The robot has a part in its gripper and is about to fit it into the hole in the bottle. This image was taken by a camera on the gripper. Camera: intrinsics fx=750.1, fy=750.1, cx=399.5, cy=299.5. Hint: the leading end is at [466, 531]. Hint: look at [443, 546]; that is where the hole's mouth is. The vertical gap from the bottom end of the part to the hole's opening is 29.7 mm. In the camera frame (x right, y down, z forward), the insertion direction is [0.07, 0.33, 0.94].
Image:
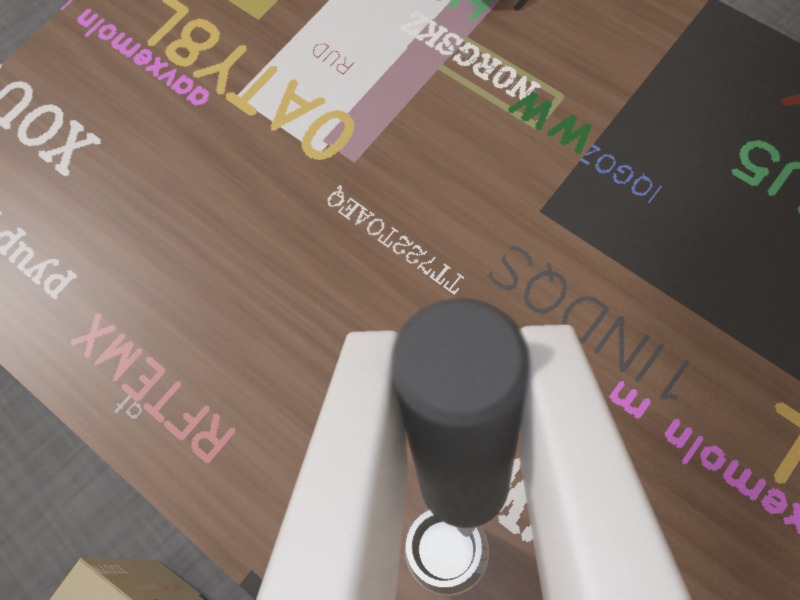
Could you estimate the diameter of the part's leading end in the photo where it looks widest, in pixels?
11 px
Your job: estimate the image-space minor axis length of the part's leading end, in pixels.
11 px
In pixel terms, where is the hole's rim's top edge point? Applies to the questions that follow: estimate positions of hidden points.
[443, 513]
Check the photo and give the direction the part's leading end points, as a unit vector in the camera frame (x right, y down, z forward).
[0.09, 0.47, 0.88]
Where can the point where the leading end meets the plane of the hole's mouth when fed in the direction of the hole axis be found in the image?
[465, 536]
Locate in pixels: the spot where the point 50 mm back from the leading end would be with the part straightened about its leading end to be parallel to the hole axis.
[469, 515]
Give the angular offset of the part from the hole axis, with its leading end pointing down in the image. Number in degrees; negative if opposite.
9
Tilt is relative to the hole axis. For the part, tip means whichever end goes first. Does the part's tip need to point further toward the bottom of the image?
No
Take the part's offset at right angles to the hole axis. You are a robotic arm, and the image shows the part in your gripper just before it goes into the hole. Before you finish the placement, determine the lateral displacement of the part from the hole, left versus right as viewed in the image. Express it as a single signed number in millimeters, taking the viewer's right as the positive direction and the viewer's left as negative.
+5 mm
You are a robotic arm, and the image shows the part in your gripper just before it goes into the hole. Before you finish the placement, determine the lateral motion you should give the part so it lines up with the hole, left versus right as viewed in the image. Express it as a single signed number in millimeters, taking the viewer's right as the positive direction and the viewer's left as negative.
-5 mm
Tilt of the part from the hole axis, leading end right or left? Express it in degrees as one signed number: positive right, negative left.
1
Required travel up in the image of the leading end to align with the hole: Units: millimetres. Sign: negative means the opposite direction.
-2
